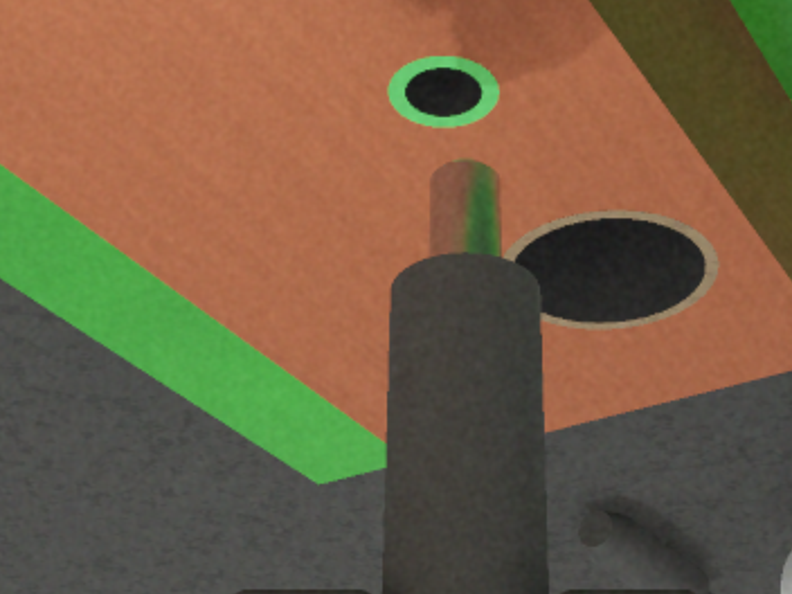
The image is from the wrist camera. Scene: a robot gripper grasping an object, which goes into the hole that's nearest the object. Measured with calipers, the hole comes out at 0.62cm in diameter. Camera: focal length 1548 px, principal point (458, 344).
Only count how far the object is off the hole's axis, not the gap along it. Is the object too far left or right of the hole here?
right
